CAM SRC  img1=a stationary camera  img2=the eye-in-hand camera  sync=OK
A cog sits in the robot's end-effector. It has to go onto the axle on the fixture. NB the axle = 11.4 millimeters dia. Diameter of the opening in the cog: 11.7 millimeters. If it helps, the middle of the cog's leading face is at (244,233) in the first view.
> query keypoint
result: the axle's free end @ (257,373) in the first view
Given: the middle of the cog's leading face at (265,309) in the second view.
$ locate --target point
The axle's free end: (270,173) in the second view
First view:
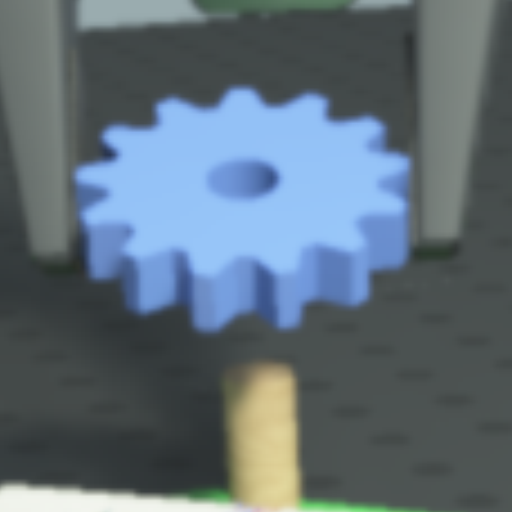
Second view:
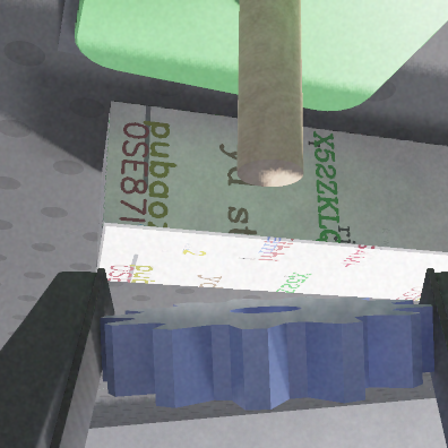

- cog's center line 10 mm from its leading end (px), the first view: (243,180)
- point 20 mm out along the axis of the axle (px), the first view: (251,254)
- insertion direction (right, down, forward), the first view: [0.07, 0.91, 0.41]
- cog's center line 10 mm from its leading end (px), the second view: (267,370)
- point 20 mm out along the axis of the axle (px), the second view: (270,286)
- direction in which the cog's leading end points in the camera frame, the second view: [-0.04, -1.00, -0.03]
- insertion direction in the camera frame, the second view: [0.00, -0.96, 0.27]
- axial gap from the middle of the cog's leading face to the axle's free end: 23.6 mm
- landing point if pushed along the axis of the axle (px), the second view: (265,175)
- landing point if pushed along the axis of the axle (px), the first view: (252,374)

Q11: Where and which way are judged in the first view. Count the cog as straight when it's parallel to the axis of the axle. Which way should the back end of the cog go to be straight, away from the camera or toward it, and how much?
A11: Away from the camera, 18 degrees.

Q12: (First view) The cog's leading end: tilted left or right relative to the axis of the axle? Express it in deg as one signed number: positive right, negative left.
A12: -1

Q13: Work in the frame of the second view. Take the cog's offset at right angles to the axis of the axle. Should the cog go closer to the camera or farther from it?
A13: Closer

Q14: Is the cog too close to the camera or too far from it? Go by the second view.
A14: Too far
